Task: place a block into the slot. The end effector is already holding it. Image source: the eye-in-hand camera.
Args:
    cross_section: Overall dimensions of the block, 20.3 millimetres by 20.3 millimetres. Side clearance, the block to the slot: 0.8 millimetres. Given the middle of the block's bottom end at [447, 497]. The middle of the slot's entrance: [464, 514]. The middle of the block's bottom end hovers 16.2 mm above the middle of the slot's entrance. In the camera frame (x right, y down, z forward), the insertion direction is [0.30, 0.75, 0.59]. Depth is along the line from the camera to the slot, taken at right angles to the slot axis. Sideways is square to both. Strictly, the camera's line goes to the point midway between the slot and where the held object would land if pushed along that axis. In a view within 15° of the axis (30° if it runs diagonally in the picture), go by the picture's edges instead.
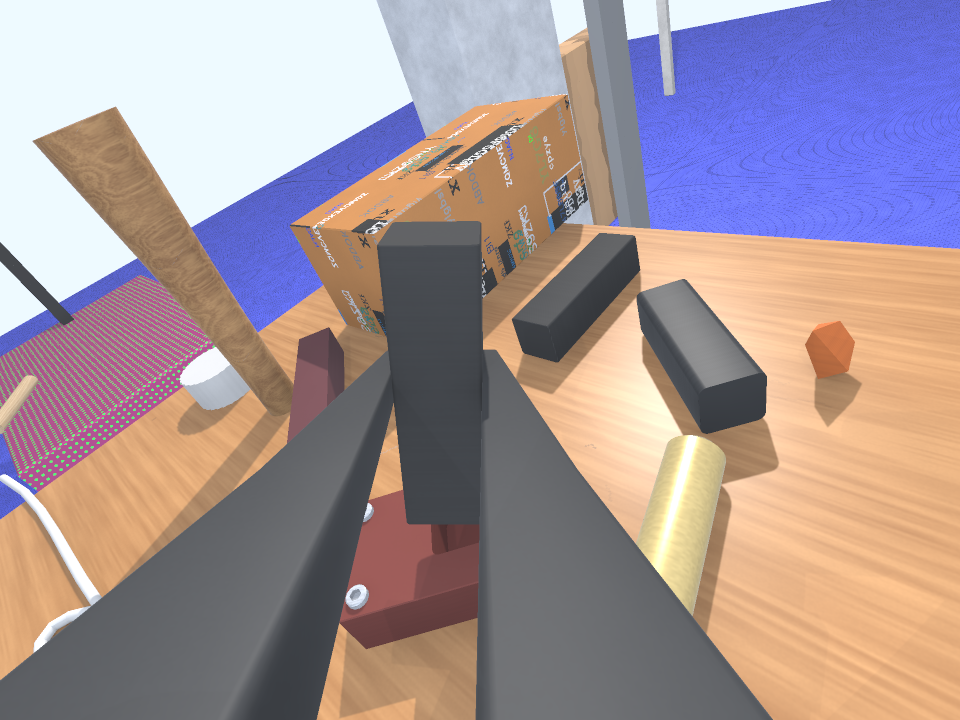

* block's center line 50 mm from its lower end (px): [438, 333]
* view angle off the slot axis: 40 degrees
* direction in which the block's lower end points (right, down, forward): [0.01, 0.88, 0.47]
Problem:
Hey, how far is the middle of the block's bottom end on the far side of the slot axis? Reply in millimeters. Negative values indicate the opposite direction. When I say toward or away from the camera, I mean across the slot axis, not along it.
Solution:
-5.5
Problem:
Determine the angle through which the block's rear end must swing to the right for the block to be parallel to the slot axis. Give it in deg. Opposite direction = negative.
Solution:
-20
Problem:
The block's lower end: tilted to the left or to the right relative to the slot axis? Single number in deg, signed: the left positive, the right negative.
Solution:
20
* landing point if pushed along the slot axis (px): [466, 530]
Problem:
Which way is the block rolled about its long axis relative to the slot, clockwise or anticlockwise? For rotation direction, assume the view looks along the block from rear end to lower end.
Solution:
clockwise
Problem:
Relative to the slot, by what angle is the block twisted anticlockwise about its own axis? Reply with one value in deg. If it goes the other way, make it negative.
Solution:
-6
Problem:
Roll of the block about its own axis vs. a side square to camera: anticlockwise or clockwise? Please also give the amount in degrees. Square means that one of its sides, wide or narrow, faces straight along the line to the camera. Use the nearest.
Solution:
clockwise, 6 degrees
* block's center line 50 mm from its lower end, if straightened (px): [370, 362]
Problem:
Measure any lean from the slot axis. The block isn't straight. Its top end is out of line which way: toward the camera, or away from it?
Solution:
away
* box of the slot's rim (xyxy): [429, 476, 504, 556]
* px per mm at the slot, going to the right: 3.3
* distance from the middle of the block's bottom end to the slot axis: 5.8 mm
